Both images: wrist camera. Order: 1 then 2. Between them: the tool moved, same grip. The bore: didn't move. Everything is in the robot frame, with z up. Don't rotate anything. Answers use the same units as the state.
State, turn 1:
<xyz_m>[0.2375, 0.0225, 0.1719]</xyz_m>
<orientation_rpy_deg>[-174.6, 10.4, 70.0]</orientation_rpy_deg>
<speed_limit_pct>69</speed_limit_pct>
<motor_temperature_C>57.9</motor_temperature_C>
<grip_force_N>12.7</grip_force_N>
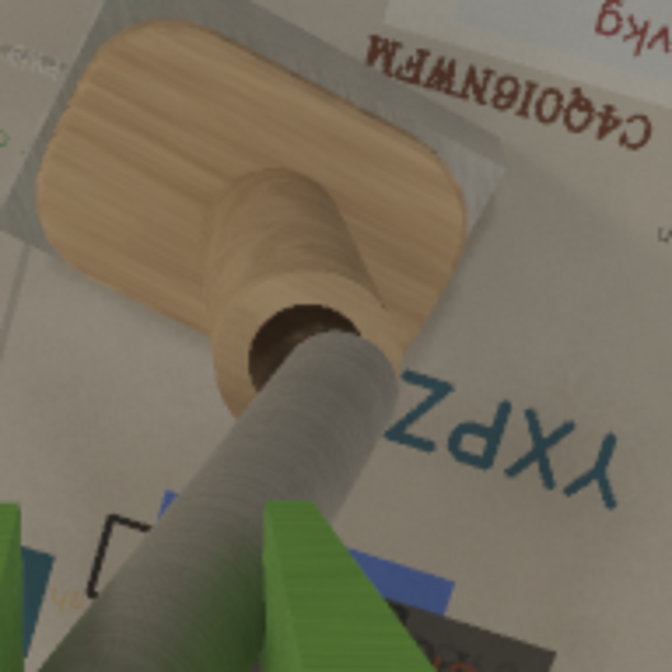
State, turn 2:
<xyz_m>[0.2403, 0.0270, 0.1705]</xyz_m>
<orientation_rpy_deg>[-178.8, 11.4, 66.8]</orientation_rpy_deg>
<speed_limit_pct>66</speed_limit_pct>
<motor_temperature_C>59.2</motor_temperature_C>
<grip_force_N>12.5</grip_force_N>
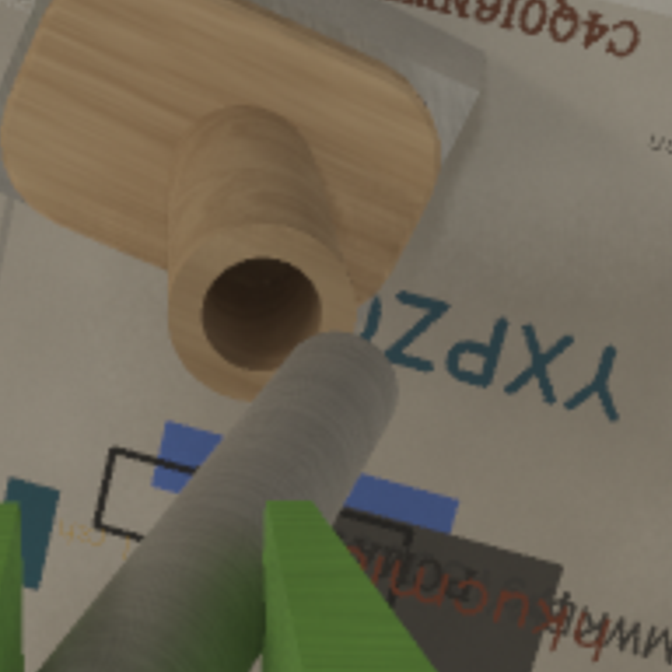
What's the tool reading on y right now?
0.0270 m
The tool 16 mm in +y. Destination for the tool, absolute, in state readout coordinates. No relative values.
[0.2403, 0.0430, 0.1705]
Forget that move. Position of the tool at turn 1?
[0.2375, 0.0225, 0.1719]
